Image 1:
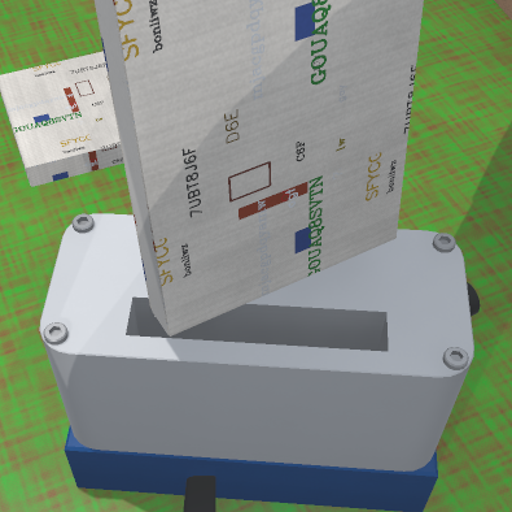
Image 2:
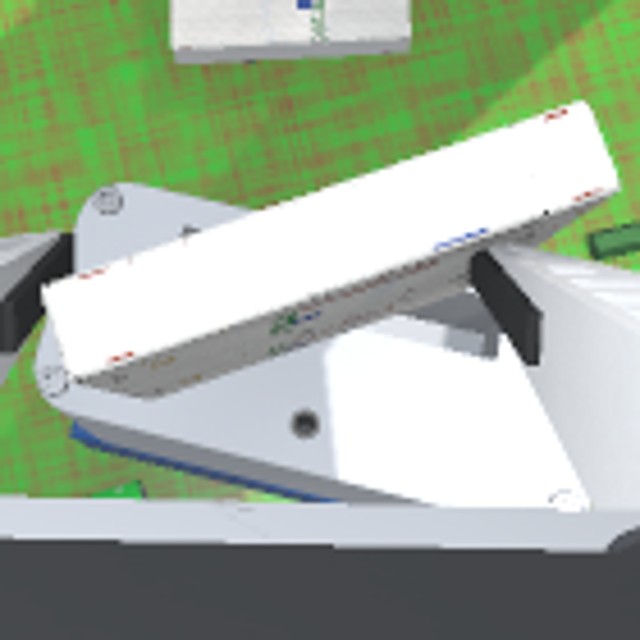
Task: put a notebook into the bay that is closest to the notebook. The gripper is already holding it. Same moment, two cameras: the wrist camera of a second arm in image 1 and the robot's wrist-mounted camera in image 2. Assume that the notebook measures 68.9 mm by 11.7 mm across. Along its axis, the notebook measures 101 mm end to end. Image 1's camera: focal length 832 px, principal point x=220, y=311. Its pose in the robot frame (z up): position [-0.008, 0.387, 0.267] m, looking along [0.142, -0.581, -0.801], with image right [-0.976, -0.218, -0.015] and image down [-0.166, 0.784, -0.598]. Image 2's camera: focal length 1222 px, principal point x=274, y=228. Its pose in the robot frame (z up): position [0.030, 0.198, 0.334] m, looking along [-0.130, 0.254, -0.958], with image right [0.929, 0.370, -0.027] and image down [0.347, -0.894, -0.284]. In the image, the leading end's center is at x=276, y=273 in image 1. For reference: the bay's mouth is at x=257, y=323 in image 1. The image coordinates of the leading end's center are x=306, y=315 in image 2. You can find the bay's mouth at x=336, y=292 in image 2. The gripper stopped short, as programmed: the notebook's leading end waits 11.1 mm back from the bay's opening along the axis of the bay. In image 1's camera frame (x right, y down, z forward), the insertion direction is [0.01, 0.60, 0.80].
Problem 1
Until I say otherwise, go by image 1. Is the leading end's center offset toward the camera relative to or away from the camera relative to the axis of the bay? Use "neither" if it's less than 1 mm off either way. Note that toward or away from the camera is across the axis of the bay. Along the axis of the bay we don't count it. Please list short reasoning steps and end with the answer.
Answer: Image 1: leading end at x=276, y=273, bay at x=257, y=323
Image 2: leading end at x=306, y=315, bay at x=336, y=292
Let g be the gap along the axis, d the offset away from image 1's camera, and s the offset to the right in image 1
s ≈ 4.6 mm
In image 1 it looks 13.5 mm out along the axis: 0.59 g + 0.81 d - 0.01 s = 13.5
In image 2 it looks -5.2 mm out along the axis: 0.23 g - 0.96 d + 0.12 s = -5.2
Solving: g = 11.1 mm, d = 8.6 mm
Answer: Away
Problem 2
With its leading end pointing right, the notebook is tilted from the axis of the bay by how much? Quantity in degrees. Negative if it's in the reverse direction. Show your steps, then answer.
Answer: Leading end at x=276, y=273
50 mm back along its center line: x=272, y=111
If it were straight, that would be at x=285, y=127
The difference has a component of 13.6 px left
At about 4.54 px/mm, that's 13.6 / 4.54 = 3.0 mm
Its upper end leans asin(3.0 / 50) = 3° that way, so its leading end points right
Answer: 3
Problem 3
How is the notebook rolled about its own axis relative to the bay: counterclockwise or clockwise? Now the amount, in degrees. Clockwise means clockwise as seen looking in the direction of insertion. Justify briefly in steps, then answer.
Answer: Across its leading end, its midline runs from x=161, y=322 to x=382, y=228
Matched to the bay, that would run from x=150, y=271 to x=407, y=275
So it's rolled about 33° counterclockwise
Answer: 33 degrees counterclockwise
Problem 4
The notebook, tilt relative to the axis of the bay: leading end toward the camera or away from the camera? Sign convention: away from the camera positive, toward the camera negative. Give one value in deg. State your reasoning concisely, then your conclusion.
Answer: If it were straight, the notebook would be seen about 39° from end-on
It's seen about 46° from end-on
Its upper end leans 46 - 39 = 7° away from the camera, so its leading end points toward the camera
Answer: -7
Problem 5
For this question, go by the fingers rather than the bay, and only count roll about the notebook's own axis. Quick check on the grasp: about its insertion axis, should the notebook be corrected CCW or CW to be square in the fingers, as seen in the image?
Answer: CW
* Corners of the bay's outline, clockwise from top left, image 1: x=132, y=297, x=386, y=312, x=388, y=351, x=125, y=335
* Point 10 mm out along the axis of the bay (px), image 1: x=257, y=301
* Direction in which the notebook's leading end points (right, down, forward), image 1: [0.07, 0.69, 0.72]
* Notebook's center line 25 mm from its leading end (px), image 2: x=310, y=302
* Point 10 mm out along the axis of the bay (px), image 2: x=338, y=280
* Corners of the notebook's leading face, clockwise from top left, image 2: x=134, y=346, x=457, y=234, x=476, y=284, x=151, y=398
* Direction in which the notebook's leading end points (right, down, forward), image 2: [0.00, 0.16, 0.99]
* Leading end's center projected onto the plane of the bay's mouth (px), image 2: x=306, y=327
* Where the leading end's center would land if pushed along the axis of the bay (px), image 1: x=275, y=299
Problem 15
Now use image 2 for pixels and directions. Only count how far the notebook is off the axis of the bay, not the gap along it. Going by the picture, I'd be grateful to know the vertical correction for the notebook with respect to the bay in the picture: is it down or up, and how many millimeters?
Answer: Up, 7.4 mm
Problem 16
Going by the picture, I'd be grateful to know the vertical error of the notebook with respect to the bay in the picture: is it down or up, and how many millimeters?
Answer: Down, 7.4 mm
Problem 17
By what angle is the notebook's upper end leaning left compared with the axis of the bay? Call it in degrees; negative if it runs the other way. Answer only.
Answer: -2
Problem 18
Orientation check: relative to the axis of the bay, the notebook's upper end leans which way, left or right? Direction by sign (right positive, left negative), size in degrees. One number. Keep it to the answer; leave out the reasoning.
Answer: 2
